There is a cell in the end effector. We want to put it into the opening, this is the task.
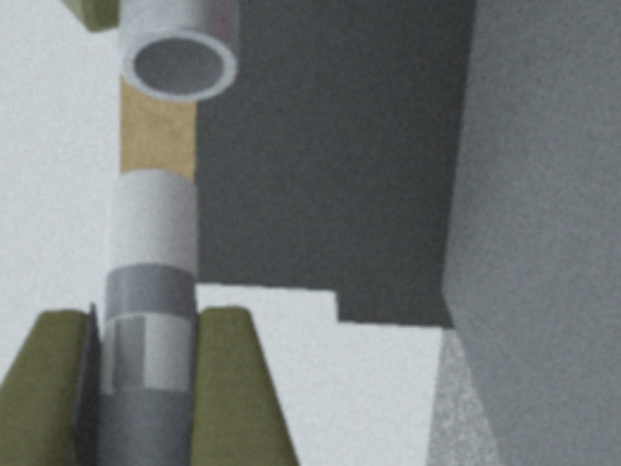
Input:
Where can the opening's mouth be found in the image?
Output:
(178, 67)
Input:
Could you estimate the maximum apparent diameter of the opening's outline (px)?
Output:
93
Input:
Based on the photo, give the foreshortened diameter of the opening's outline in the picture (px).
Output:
58
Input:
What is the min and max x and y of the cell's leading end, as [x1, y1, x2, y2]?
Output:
[110, 168, 195, 206]
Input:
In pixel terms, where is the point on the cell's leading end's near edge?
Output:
(153, 168)
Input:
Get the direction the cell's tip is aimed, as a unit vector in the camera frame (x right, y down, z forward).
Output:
[-0.02, -0.93, 0.36]
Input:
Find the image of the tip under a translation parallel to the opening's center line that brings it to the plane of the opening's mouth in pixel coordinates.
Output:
(156, 89)
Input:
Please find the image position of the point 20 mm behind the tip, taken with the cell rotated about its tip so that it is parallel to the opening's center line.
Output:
(149, 344)
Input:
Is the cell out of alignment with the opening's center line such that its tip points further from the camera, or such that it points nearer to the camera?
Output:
Nearer
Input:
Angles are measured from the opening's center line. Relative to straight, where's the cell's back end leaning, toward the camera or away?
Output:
It's leaning away from the camera.
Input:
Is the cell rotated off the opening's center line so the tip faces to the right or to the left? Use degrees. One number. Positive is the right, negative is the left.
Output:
0
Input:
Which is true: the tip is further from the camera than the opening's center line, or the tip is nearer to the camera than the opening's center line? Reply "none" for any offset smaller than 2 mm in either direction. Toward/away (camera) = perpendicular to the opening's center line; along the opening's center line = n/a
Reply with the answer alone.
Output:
Further
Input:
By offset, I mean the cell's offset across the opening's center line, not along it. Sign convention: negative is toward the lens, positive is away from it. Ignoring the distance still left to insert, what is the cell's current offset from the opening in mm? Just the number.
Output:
4.5
